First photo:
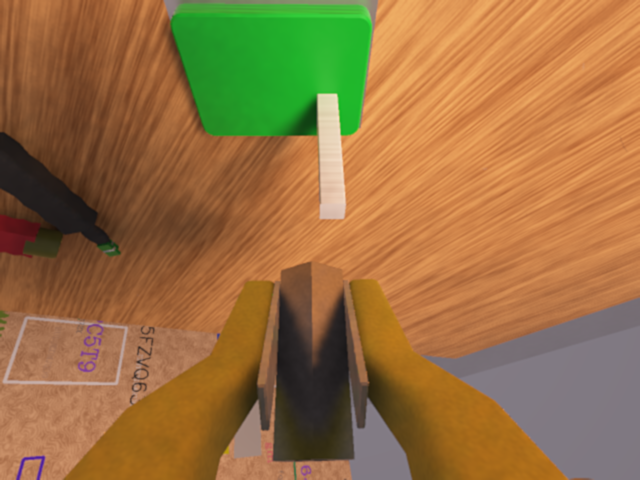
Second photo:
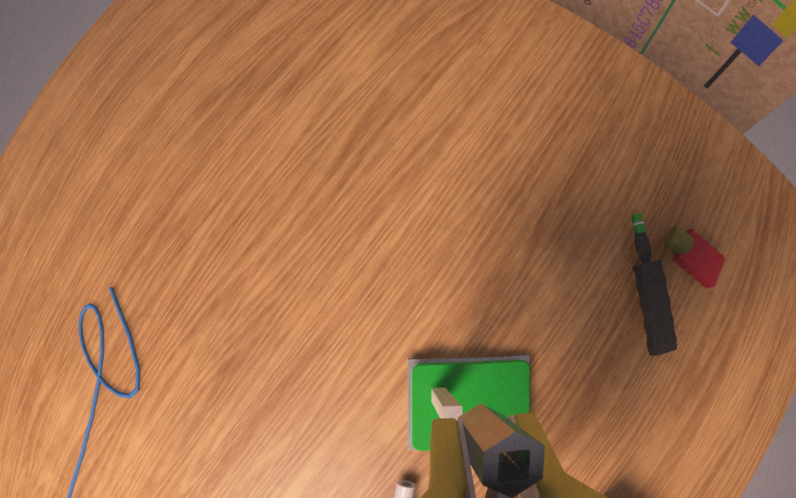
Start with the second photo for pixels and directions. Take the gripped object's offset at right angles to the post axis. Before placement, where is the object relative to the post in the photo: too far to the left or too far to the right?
It's too far to the right.
